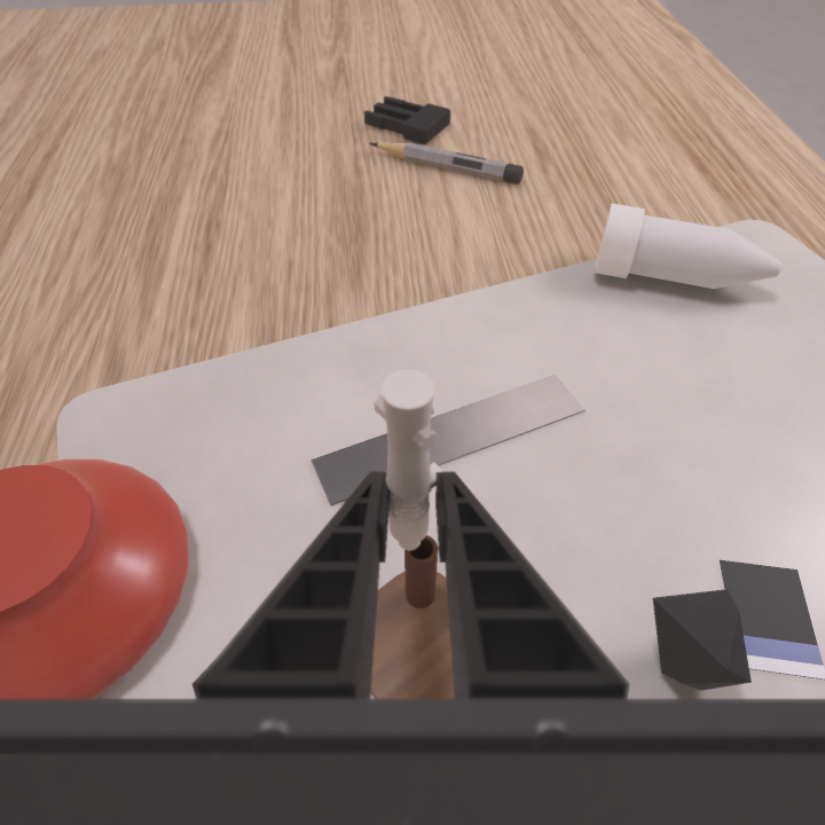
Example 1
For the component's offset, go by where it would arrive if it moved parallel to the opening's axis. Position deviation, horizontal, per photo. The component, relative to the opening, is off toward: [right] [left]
Left

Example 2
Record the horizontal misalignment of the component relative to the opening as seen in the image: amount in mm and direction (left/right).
3.4 mm left

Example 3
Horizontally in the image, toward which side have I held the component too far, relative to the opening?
The left.
